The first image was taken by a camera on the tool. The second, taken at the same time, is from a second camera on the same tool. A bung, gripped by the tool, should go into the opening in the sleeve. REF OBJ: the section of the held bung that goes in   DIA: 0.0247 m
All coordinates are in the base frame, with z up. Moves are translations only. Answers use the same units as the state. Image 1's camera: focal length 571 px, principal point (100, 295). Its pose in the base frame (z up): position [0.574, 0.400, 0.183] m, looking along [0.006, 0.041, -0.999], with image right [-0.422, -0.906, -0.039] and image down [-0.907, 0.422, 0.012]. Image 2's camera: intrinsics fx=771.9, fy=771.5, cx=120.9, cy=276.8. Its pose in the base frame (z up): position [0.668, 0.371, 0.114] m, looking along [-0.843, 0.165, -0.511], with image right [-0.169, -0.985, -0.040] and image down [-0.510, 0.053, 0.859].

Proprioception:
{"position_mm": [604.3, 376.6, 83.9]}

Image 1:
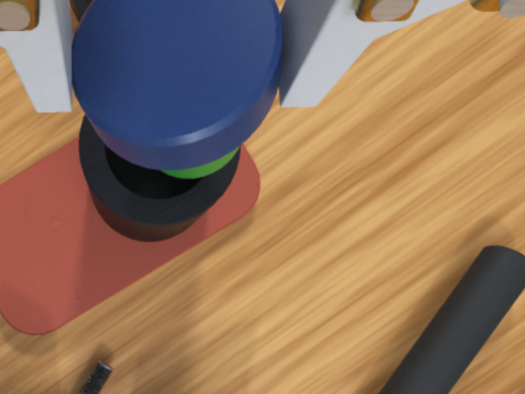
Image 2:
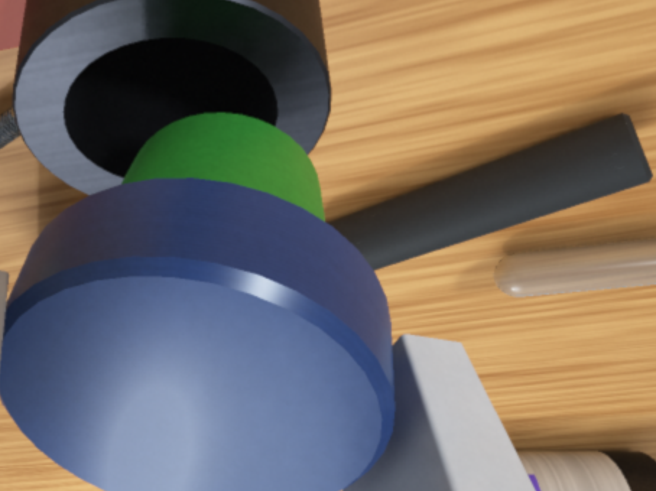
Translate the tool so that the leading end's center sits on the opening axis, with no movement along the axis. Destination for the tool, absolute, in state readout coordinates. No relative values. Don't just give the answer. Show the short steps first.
Now at [604.3, 376.6, 83.9]
Move by [2.3, 5.8, 0.0]
x: 604.3 + 2.3 = 606.6
y: 376.6 + 5.8 = 382.4
z: 83.9 + 0.0 = 83.9
Final answer: [606.6, 382.4, 83.9]
